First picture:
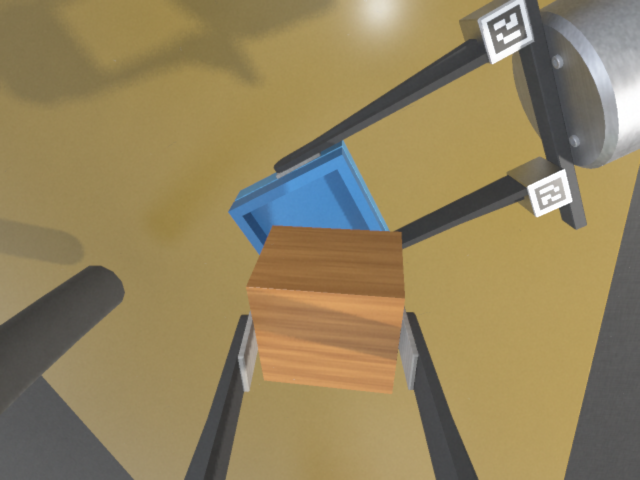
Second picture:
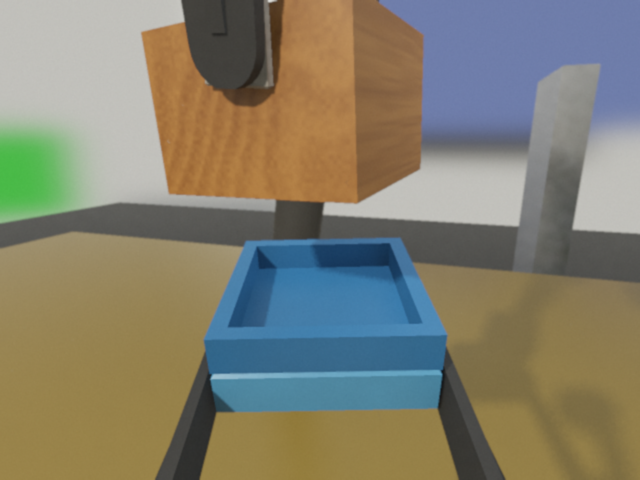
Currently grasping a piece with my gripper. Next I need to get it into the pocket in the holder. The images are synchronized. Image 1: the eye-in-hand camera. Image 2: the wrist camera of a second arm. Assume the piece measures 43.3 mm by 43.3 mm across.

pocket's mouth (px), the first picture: [314, 236]
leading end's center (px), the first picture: [335, 277]
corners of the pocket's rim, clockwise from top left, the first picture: [242, 215], [337, 169], [384, 255], [295, 291]
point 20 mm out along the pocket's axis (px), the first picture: [311, 261]
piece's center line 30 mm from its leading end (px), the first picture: [325, 341]
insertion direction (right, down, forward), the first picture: [0.05, -0.52, 0.86]
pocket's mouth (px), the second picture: [323, 277]
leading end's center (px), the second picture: [306, 180]
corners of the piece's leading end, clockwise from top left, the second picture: [168, 194], [279, 168], [420, 169], [357, 204]
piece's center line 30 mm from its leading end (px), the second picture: [297, 39]
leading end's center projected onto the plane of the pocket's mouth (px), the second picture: [310, 294]
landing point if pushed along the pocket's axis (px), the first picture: [337, 234]

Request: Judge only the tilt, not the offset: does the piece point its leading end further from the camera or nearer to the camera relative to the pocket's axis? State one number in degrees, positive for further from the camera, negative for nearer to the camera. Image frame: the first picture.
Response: -5

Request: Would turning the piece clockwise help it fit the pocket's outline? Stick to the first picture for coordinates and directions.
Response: No.

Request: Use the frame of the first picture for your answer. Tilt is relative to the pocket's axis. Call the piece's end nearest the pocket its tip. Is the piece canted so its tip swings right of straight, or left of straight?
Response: Right

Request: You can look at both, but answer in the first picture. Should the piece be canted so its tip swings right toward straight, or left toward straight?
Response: Left

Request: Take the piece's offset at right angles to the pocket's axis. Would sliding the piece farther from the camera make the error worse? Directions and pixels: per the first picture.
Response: No

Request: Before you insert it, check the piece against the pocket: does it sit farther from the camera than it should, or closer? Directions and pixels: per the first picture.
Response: Closer

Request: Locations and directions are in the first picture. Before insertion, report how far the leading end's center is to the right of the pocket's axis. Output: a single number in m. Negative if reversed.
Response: 0.0098

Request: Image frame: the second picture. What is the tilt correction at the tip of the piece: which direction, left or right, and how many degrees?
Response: Left, 2°

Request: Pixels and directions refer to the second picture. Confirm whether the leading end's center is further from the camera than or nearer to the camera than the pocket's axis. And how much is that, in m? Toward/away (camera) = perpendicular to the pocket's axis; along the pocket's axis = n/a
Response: nearer, 0.0093 m

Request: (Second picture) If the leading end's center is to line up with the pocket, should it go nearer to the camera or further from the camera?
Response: further
